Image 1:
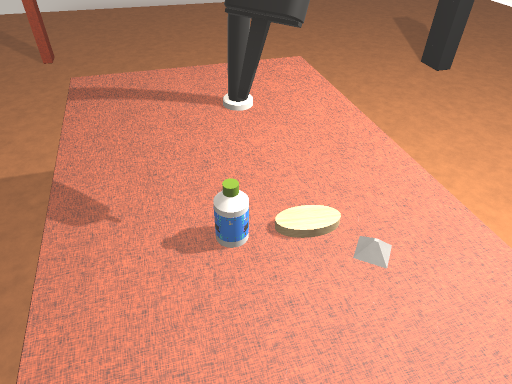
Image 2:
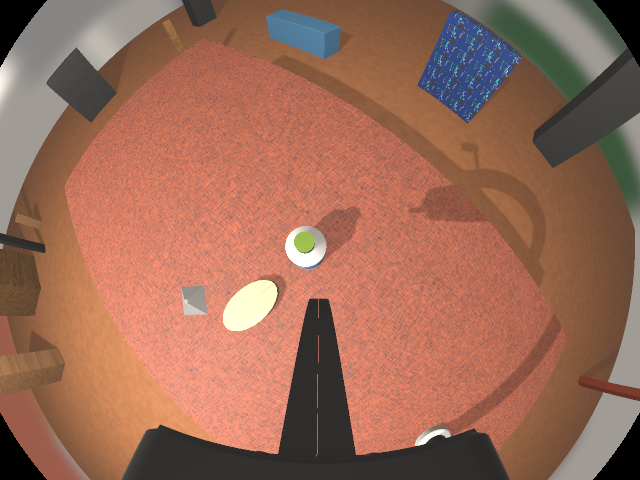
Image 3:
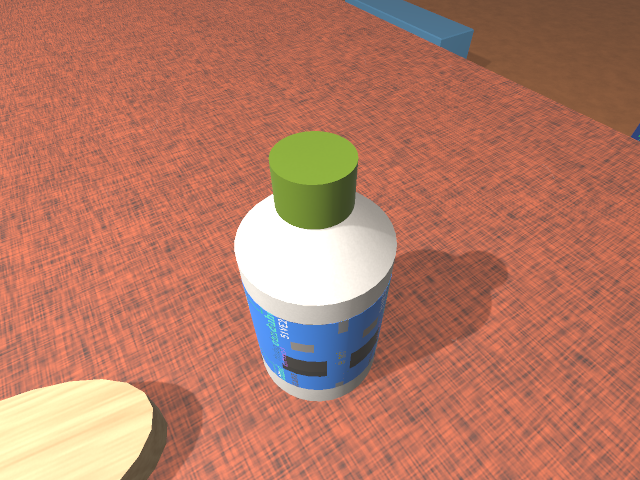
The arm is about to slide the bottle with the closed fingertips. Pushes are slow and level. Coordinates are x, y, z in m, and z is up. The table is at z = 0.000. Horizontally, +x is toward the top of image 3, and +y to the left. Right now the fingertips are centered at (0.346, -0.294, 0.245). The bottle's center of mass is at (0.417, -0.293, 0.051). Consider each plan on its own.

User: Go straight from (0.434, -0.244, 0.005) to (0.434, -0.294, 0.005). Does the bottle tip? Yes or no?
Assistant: No

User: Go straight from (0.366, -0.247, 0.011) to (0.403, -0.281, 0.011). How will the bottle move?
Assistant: It slides along, and stays upright.
